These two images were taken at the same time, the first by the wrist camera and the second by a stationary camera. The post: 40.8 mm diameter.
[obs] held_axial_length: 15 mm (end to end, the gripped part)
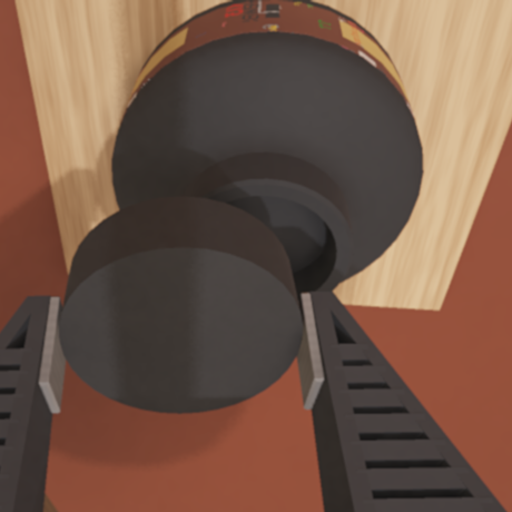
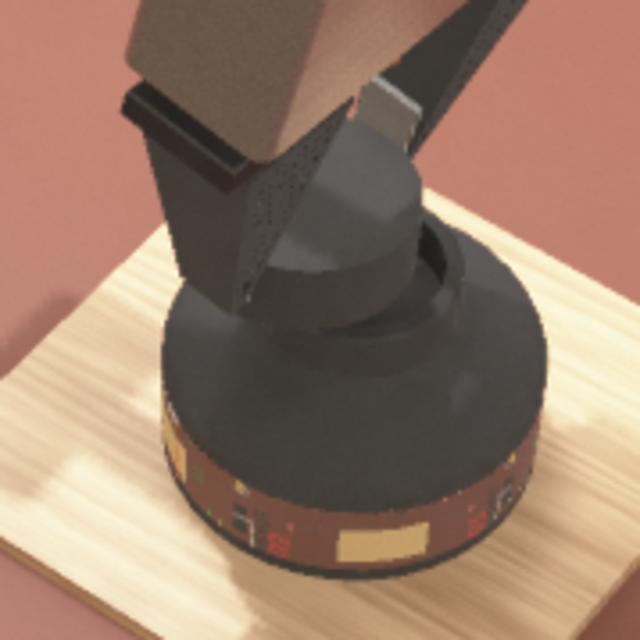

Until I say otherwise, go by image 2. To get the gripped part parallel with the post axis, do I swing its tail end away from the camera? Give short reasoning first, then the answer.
Leading end at [296, 248]
10 mm back along its center line: [301, 208]
If it were straight, that would be at [298, 212]
The difference has a component of 4.3 px away from the camera
At about 3.98 px/mm, that's 4.3 / 3.98 = 1.1 mm
Its tail end leans asin(1.1 / 10) = 6° that way, so its leading end points towards the camera
Answer: No

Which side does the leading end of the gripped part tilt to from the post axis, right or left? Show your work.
Leading end at [296, 248]
10 mm back along its center line: [301, 208]
If it were straight, that would be at [298, 212]
The difference has a component of 2.6 px right
At about 5.35 px/mm, that's 2.6 / 5.35 = 0.5 mm
Its tail end leans asin(0.5 / 10) = 3° that way, so its leading end points left
Answer: Left

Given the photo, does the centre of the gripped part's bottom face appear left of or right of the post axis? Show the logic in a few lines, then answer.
Leading end at [296, 248], post at [361, 261]
Gap along the axis ≈ 15.7 mm
Pushed straight on, it lands at [294, 302]
Its miss has a component of 64.4 px left
Scale that way ≈ 5.13 px/mm
Offset = 64.4 / 5.13 = 12.6 mm
Answer: Left

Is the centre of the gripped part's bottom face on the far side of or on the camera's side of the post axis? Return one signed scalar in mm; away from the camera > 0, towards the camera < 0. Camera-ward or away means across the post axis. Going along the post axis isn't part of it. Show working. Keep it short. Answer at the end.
Image 2: leading end at [296, 248], post at [361, 261]
Image 1: leading end at [180, 287], post at [261, 256]
Let g be the gap along the axis, d the offset away from image 2's camera, and s the offset to the right in image 2
s ≈ -12.5 mm
In image 2 it looks 1.7 mm out along the axis: 0.67 g + 0.75 d + 0.01 s = 1.7
In image 1 it looks 6.6 mm out along the axis: 0.66 g - 0.38 d + 0.65 s = 6.6
Solving: g = 15.7 mm, d = -11.6 mm
Answer: -11.6

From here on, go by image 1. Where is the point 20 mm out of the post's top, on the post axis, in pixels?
[259, 321]

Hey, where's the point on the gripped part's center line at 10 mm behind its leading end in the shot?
[180, 322]

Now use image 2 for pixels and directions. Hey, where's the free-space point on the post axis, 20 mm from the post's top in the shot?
[365, 191]

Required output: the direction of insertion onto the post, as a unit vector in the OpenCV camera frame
[-0.03, 0.53, 0.85]

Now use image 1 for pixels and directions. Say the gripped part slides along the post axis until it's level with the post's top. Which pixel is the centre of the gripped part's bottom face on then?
[187, 238]

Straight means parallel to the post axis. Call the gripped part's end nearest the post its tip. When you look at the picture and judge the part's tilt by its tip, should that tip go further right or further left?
The tip should go further right.
